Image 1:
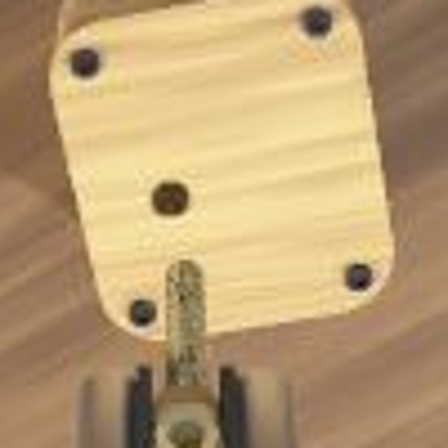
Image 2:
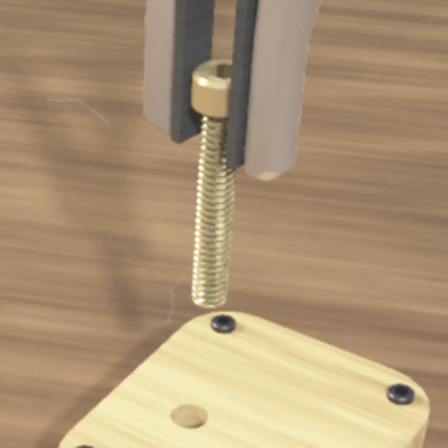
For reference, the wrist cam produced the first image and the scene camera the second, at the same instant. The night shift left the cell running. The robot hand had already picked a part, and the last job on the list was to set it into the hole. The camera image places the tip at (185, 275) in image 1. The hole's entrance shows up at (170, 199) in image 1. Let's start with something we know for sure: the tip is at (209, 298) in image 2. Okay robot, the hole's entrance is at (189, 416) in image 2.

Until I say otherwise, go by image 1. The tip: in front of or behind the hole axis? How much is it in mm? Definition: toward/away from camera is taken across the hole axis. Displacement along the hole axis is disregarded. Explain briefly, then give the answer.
Image 1: tip at (185, 275), hole at (170, 199)
Image 2: tip at (209, 298), hole at (189, 416)
Let g be the gap along the axis, d the offset away from image 1's camera, and s the offset to the right in image 1
s ≈ 1.8 mm
In image 1 it looks 9.6 mm out along the axis: 0.45 g + 0.89 d - 0.01 s = 9.6
In image 2 it looks 16.7 mm out along the axis: 0.75 g - 0.51 d - 0.42 s = 16.7
Solving: g = 22.8 mm, d = -0.7 mm
Answer: in front, 0.7 mm
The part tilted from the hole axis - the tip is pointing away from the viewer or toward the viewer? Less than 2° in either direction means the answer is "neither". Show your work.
If it were straight, the part would be seen about 29° from end-on
It's seen about 29° from end-on
Its back end leans 29 - 29 = 0°
Answer: neither
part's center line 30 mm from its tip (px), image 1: (186, 410)
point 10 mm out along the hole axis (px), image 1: (171, 233)
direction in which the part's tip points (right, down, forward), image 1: [0.01, -0.40, 0.92]
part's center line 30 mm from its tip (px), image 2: (221, 106)
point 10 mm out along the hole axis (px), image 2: (192, 365)
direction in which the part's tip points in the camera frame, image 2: [0.04, 0.78, 0.62]
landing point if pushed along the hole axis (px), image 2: (201, 419)
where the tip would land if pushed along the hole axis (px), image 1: (183, 195)
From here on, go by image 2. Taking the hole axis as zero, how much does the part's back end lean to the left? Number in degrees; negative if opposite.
0
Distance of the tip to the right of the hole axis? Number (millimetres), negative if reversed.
1.8
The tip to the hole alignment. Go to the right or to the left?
left
